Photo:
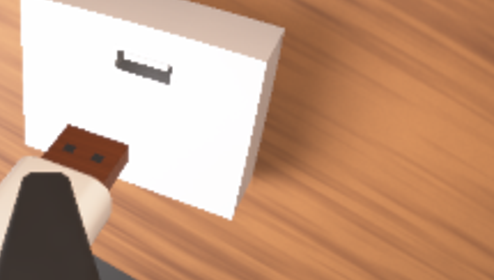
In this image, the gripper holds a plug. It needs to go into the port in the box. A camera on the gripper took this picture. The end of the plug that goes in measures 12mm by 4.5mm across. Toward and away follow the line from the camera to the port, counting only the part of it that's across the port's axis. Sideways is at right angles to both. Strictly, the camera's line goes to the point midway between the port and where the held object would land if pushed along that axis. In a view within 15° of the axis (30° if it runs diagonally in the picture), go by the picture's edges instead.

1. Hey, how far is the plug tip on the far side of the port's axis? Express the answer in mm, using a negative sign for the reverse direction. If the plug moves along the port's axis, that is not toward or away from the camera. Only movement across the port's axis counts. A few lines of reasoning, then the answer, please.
Tip at (98, 142), port at (143, 67)
Gap along the axis ≈ 26.0 mm
Pushed straight in, it lands at (155, 70)
Its miss has a component of 5.1 px nearer to the camera
Scale that way ≈ 3.86 px/mm
Offset = 5.1 / 3.86 = 1.3 mm
So: -1.3
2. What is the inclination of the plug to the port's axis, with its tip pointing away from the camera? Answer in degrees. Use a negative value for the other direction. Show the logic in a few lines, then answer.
Tip at (98, 142)
10 mm back along its center line: (71, 178)
If it were straight, that would be at (71, 175)
The difference has a component of 2.4 px further from the camera
At about 3.95 px/mm, that's 2.4 / 3.95 = 0.6 mm
Its back end leans asin(0.6 / 10) = 3° that way, so its tip points nearer to the camera
So: -3
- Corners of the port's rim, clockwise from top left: (116, 48), (172, 65), (170, 86), (115, 68)
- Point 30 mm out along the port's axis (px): (73, 150)
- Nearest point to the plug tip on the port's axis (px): (84, 137)
